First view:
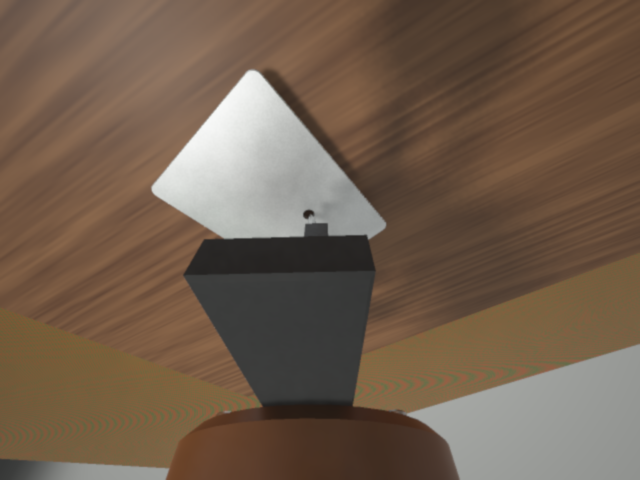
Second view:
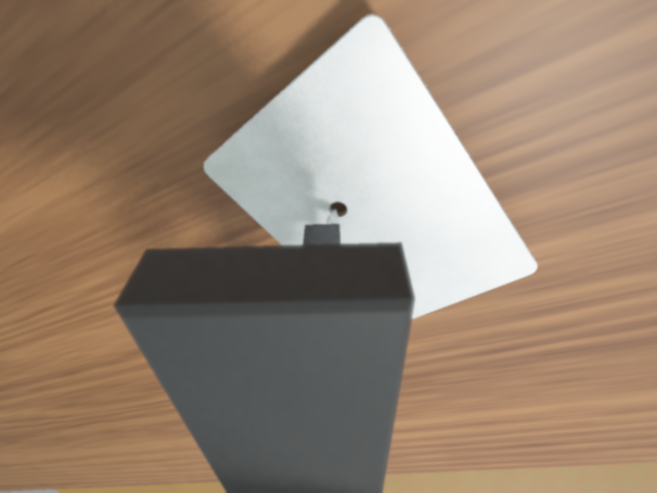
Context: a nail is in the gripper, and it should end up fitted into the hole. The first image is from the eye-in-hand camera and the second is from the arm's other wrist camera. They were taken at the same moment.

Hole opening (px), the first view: (308, 214)
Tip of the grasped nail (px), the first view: (310, 214)
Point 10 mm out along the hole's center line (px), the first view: (310, 224)
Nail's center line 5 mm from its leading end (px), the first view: (311, 219)
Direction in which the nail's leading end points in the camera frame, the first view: [-0.13, -0.63, 0.76]
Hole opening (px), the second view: (338, 209)
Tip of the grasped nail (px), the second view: (335, 209)
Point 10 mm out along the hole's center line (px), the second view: (335, 225)
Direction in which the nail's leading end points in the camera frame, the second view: [0.14, -0.64, 0.76]
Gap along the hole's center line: 0.1 mm
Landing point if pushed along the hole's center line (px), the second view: (335, 209)
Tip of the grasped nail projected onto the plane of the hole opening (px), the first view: (310, 214)
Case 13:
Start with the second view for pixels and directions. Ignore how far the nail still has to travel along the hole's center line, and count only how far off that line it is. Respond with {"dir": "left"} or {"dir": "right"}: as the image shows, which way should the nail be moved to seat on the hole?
{"dir": "right"}
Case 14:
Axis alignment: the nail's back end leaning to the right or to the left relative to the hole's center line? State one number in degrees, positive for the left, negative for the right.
0
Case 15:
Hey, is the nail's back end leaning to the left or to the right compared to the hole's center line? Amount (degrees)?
0 degrees
